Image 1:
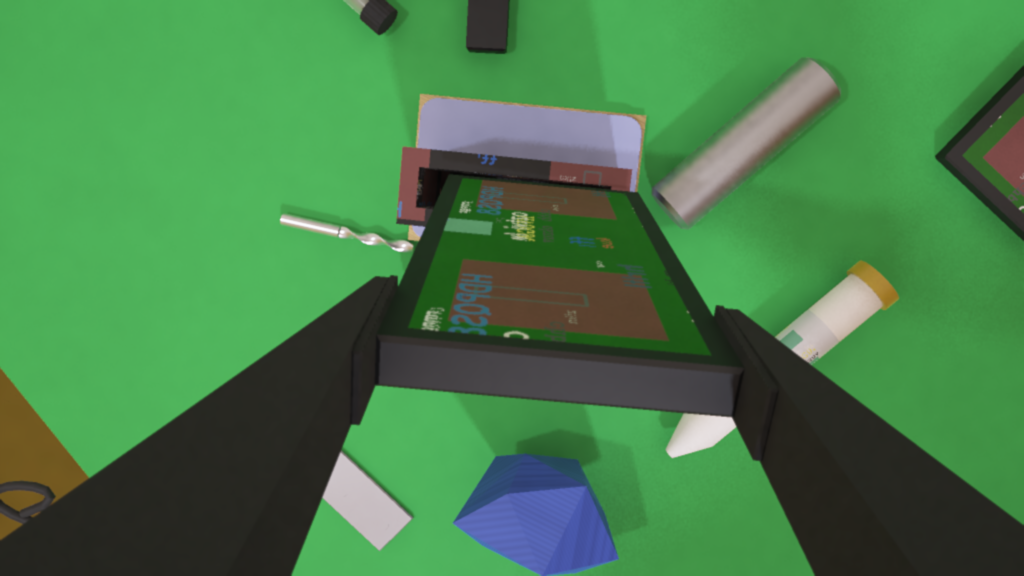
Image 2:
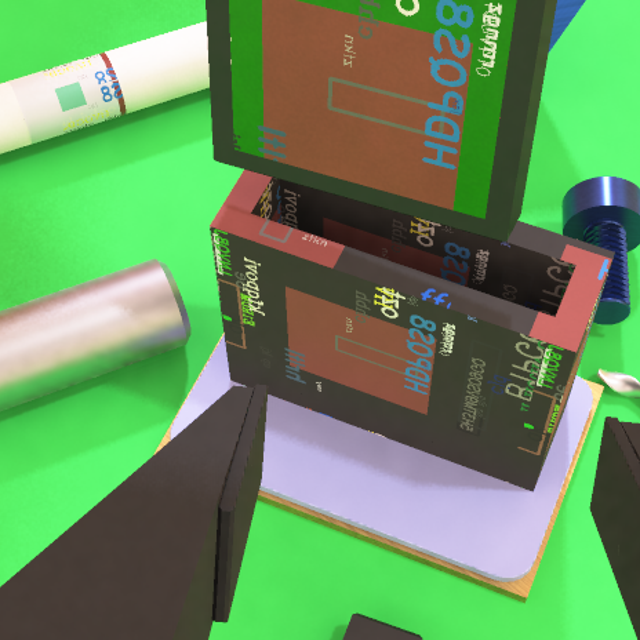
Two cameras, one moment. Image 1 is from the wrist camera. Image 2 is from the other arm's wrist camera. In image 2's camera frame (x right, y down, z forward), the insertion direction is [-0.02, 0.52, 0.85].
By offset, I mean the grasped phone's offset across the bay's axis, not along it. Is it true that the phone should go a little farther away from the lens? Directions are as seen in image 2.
No
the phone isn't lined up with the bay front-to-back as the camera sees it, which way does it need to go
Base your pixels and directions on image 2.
forward, toward the camera
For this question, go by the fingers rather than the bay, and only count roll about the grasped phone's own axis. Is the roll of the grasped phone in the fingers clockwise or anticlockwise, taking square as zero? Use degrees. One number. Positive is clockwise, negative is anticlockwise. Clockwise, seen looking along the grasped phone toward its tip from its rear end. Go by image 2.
0
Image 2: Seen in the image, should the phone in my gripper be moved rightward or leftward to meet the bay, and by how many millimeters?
Rightward, 10.5 mm
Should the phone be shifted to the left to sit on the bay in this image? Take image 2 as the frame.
No
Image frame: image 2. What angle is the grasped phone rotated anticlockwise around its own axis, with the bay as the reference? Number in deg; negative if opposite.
0
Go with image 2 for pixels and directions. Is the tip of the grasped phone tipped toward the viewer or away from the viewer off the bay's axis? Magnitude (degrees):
toward, 13°
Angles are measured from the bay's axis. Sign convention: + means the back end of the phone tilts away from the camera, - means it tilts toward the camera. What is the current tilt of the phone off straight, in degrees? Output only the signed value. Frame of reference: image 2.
+13
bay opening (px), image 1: (512, 196)
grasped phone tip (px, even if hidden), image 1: (542, 196)
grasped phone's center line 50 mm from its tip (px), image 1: (545, 238)
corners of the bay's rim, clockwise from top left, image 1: (419, 166), (611, 186), (606, 227), (415, 207)
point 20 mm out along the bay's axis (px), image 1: (509, 197)
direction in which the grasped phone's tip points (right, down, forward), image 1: [0.02, -0.34, 0.94]
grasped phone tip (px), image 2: (364, 190)
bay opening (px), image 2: (411, 239)
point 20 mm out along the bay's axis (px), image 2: (417, 175)
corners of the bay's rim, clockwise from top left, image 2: (278, 166), (576, 265), (555, 317), (250, 213)
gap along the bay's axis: 11.9 mm
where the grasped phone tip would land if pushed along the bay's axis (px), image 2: (363, 227)
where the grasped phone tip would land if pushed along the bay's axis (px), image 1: (542, 196)
